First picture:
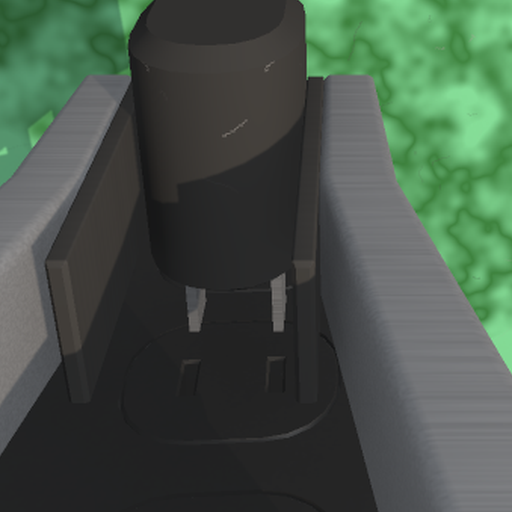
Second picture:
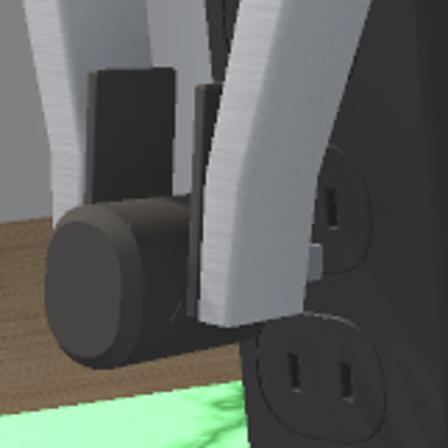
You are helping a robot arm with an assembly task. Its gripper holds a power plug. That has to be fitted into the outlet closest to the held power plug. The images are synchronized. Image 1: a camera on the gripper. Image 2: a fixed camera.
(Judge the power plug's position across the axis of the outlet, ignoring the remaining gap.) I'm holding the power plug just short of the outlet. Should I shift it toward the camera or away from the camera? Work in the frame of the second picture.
I should shift it toward the camera.

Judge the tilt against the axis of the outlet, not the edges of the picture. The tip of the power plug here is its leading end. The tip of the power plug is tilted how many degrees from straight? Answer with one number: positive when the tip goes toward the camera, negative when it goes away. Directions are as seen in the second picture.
-3°

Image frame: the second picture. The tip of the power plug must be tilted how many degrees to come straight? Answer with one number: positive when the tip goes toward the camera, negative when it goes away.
+3°

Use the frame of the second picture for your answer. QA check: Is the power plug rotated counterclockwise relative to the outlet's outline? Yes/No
No

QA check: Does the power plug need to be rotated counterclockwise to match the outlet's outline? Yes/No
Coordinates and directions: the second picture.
Yes

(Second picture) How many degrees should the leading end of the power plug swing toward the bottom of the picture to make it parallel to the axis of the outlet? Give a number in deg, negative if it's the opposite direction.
-8
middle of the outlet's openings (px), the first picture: x=232, y=375
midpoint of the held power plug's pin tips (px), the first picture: x=239, y=317
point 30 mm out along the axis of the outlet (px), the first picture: x=223, y=189
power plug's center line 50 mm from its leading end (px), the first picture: x=220, y=27
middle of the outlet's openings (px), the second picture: x=304, y=206
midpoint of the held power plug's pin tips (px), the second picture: x=294, y=256
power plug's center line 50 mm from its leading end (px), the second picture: x=95, y=287
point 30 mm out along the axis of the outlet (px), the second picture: x=192, y=246
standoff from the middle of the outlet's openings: 3 mm
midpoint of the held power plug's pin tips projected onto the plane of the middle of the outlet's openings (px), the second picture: x=306, y=251
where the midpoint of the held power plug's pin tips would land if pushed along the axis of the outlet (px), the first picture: x=239, y=336
